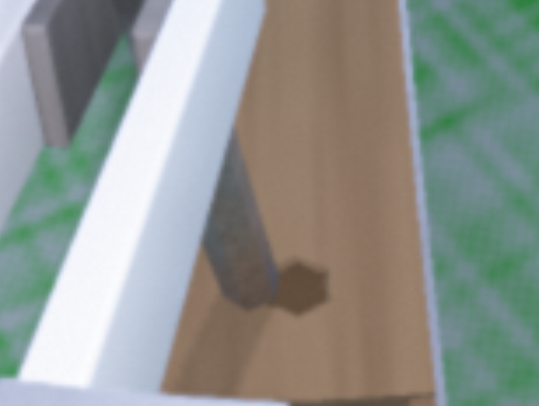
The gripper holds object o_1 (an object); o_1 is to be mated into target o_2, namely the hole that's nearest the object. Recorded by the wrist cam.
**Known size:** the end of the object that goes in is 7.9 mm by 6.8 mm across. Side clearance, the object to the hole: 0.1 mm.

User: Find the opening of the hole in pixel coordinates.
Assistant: (296, 286)
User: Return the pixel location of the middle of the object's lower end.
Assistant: (251, 286)
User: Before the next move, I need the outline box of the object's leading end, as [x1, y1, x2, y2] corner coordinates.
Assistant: [228, 265, 274, 308]
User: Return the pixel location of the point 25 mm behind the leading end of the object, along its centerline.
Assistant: (218, 192)
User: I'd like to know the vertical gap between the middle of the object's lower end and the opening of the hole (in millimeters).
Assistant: 0.2 mm
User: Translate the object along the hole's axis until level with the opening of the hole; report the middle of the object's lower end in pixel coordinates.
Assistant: (251, 287)
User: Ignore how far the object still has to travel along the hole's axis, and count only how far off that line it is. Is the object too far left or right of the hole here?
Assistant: left
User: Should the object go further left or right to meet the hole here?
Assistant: right
